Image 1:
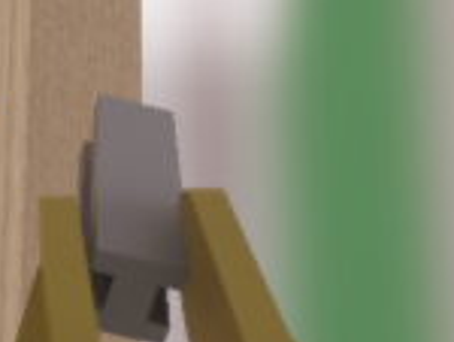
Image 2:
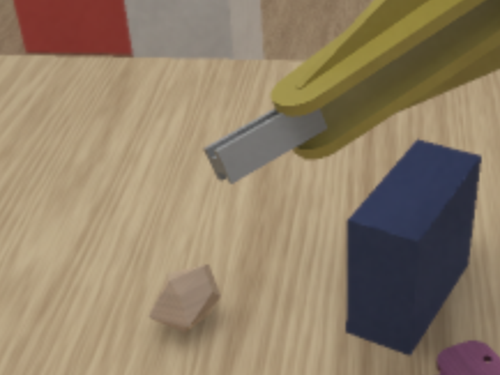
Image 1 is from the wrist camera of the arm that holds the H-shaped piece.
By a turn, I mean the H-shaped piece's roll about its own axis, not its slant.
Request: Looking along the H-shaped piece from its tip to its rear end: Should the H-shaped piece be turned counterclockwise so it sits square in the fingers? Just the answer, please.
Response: No

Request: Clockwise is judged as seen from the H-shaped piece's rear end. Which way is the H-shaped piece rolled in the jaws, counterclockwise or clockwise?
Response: Clockwise

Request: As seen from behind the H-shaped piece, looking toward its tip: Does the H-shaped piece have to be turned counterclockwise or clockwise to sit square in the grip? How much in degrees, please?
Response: Counterclockwise, 15 deg
